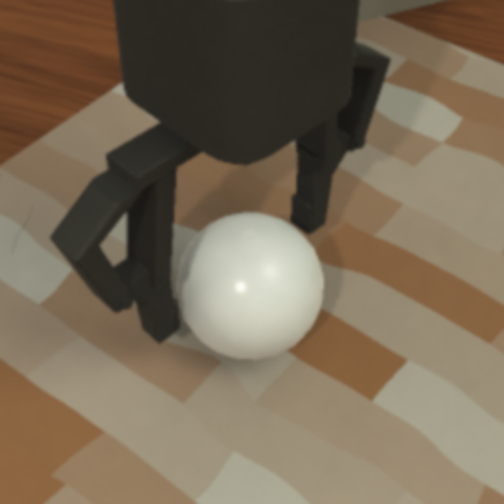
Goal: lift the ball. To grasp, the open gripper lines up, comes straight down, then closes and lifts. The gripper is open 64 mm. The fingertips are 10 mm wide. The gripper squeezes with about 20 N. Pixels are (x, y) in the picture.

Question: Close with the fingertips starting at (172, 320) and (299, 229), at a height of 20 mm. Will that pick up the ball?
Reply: Yes
